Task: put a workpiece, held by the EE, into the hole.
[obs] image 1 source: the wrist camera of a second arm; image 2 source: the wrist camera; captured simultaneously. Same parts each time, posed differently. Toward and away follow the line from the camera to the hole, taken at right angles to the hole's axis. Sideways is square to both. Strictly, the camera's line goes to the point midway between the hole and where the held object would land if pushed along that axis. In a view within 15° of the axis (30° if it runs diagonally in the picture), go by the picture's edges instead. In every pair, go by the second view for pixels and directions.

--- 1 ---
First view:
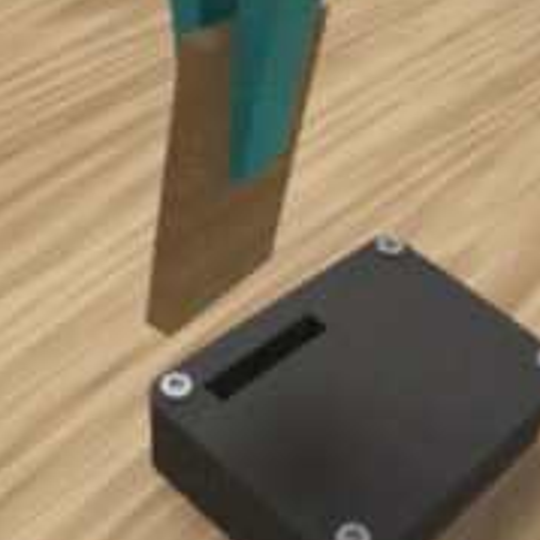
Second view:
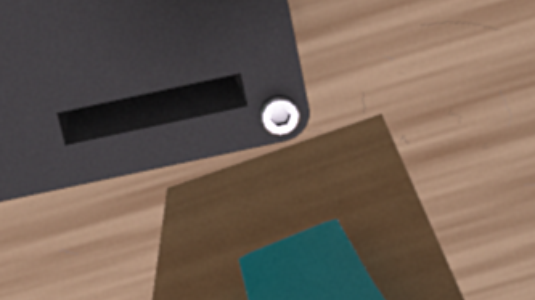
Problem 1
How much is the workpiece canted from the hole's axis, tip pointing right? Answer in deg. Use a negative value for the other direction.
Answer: 8
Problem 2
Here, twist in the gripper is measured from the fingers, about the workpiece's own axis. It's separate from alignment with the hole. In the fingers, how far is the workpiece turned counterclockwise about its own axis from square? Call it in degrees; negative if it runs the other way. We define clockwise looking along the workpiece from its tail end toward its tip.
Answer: 0

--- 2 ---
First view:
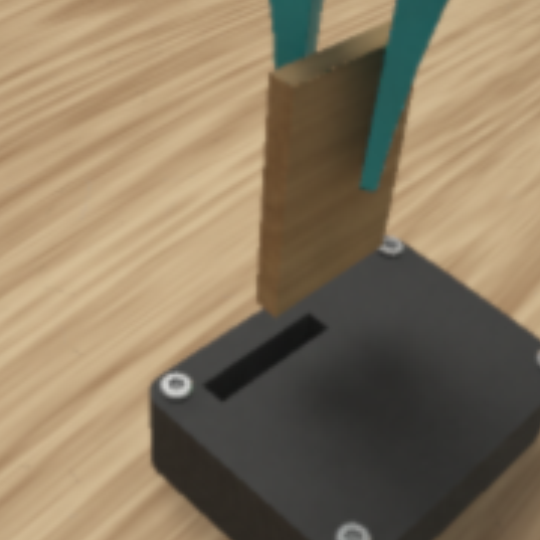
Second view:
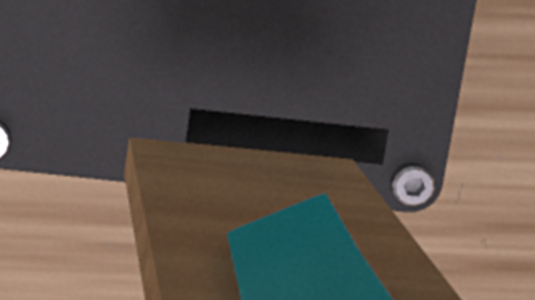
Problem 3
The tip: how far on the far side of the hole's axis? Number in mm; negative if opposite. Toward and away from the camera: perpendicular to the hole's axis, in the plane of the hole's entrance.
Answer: -7.5
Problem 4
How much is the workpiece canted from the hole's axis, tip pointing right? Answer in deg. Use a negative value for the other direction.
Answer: -3
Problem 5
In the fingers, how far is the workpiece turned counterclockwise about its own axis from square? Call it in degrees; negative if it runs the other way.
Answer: -31

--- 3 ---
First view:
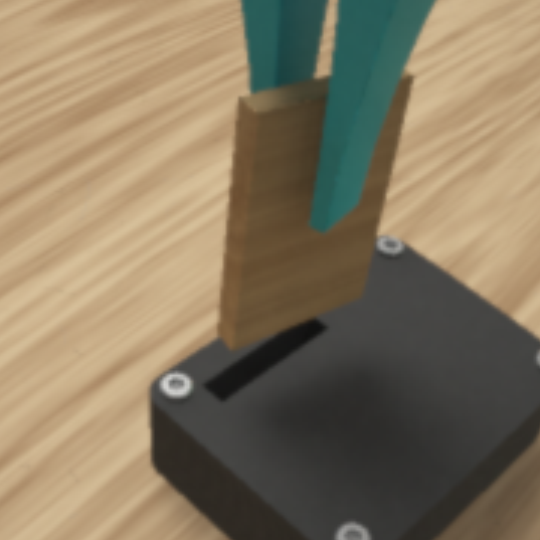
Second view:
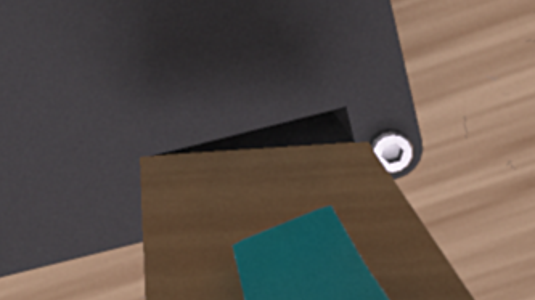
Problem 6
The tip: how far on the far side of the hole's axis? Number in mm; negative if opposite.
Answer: -4.2
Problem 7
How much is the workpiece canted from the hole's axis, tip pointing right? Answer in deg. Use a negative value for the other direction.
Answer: 1
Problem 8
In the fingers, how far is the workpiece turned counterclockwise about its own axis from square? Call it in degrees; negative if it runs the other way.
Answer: -19

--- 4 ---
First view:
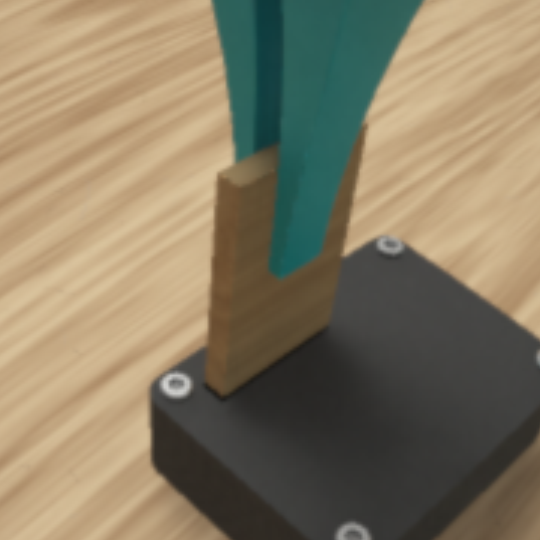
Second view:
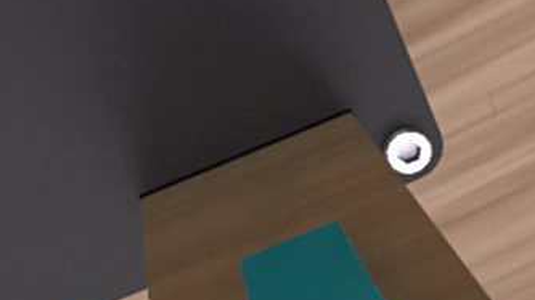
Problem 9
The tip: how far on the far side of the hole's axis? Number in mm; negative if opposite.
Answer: -0.3
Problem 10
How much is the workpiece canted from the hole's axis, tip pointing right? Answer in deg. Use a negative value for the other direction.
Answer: 0
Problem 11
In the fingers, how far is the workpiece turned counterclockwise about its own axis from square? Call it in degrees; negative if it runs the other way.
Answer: 0

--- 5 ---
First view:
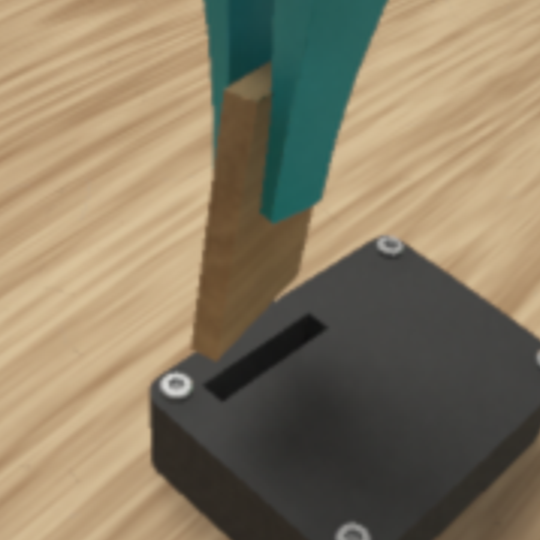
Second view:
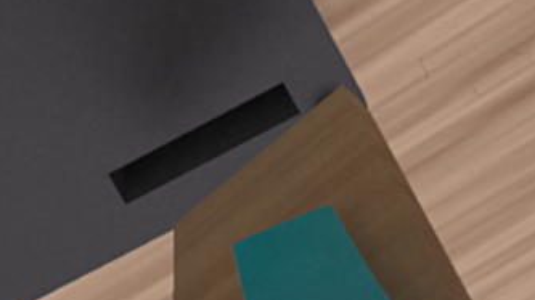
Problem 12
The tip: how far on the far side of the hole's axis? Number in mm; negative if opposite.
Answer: -1.9
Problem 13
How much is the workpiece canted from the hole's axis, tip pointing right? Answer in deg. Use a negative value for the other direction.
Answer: 5
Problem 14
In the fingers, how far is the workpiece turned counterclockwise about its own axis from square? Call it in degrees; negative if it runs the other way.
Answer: 20
